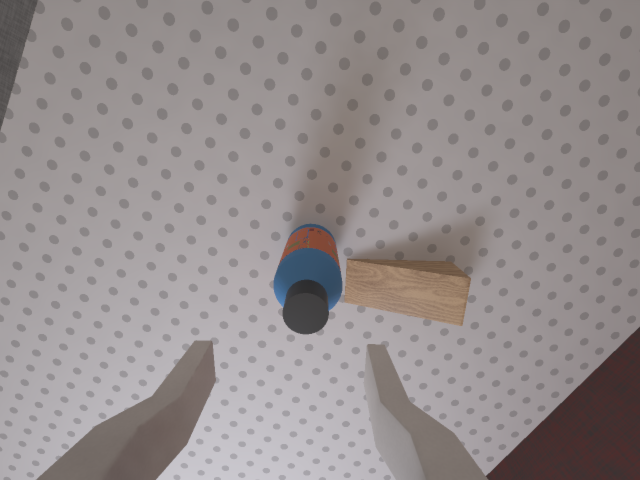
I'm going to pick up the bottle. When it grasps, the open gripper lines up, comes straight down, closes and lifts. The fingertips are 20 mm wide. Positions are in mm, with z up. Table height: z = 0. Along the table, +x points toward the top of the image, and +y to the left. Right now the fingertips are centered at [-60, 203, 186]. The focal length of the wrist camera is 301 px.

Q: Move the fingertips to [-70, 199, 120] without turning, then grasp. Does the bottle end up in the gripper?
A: Yes

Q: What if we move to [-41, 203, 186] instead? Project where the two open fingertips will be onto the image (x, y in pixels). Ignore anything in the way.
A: [209, 319] and [367, 323]

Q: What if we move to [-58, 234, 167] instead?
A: [161, 331] and [293, 334]

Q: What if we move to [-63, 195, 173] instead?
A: [242, 346] and [378, 349]

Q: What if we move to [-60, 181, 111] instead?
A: [286, 284] and [382, 286]
